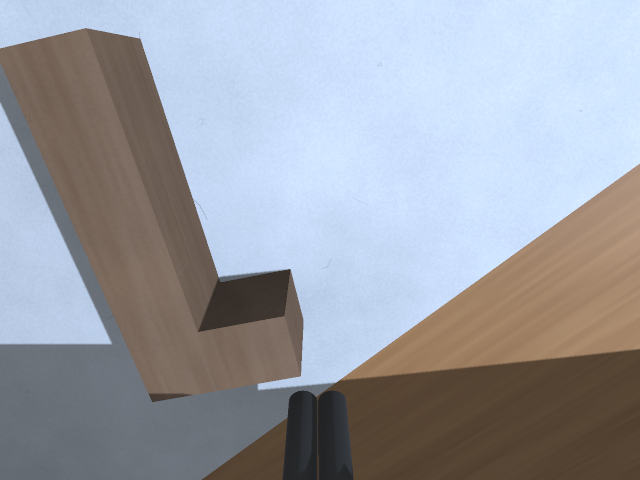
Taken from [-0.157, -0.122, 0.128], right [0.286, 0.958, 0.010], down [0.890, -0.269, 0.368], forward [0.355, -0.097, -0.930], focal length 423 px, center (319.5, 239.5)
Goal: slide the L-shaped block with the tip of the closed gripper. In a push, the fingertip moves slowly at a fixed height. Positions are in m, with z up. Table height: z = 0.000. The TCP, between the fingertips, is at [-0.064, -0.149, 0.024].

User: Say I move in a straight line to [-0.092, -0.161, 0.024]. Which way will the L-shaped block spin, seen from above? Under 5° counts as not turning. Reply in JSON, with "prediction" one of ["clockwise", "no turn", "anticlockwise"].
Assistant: {"prediction": "no turn"}

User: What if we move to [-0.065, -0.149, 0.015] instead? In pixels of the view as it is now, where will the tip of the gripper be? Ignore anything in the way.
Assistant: [316, 381]

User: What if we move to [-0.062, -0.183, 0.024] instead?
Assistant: [220, 434]

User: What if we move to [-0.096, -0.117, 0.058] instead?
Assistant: [424, 370]
